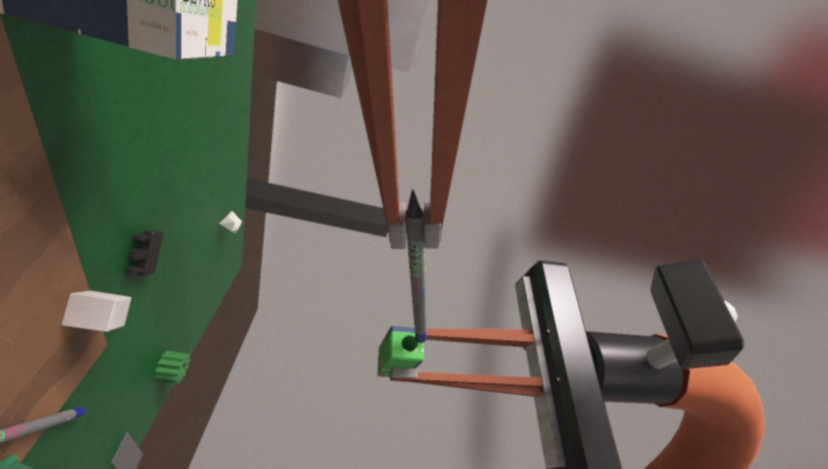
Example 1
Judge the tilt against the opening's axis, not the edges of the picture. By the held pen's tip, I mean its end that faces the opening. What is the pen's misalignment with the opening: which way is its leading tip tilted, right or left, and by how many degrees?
Right, 17 degrees
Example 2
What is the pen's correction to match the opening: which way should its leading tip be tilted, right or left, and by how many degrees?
Left, 17 degrees
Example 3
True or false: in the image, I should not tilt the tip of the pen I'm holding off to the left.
False
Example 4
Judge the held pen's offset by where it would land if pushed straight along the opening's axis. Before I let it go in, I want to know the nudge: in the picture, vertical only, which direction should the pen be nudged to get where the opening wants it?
Down
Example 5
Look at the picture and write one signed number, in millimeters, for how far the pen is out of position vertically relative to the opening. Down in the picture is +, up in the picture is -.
-3.7 mm
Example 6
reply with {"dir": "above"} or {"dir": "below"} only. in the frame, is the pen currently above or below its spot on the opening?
{"dir": "above"}
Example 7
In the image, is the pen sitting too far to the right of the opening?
Yes
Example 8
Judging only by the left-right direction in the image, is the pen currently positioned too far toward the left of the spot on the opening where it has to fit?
No
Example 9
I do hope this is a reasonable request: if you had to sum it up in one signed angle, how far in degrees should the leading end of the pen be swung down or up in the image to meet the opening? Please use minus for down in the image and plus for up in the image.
+4°
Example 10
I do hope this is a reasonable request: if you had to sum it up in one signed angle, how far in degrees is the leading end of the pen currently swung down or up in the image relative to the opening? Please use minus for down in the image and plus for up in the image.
-4°
